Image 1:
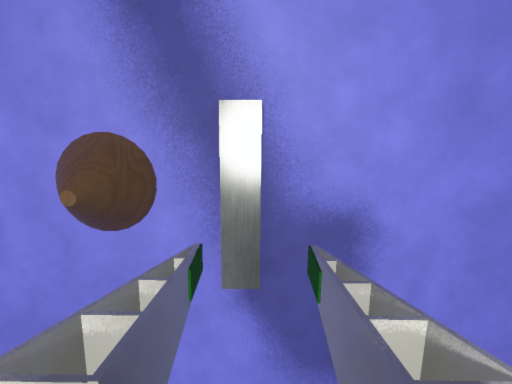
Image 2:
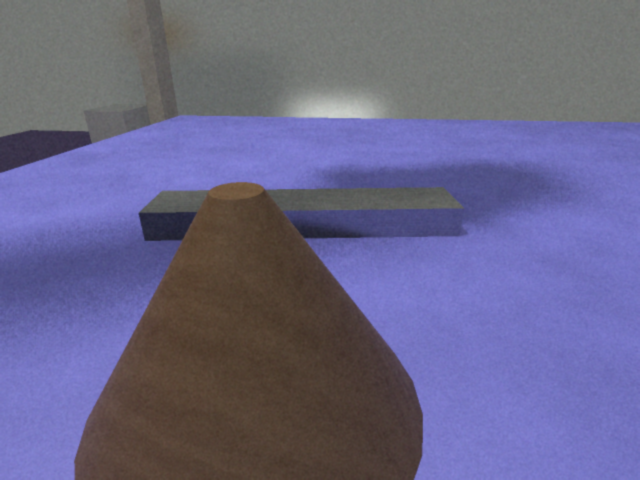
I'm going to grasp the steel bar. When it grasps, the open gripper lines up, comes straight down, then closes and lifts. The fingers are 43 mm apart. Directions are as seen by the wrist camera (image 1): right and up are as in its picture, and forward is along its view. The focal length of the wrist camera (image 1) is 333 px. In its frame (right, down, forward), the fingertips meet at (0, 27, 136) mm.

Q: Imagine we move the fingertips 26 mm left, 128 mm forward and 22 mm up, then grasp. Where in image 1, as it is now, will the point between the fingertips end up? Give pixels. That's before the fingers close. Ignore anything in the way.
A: (223, 197)

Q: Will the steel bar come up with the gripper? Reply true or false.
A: false
